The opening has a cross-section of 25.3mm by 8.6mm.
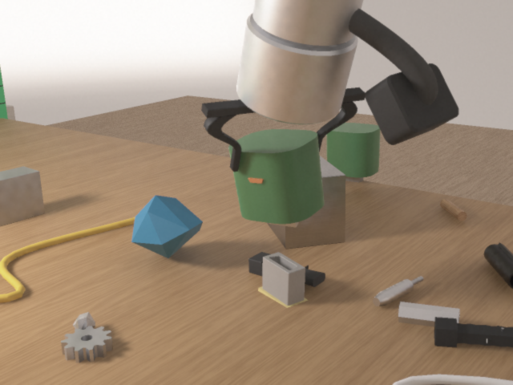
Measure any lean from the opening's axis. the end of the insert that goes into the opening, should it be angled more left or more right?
left
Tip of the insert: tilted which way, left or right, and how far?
9° to the right
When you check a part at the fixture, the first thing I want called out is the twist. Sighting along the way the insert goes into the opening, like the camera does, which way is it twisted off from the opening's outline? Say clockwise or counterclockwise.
counterclockwise
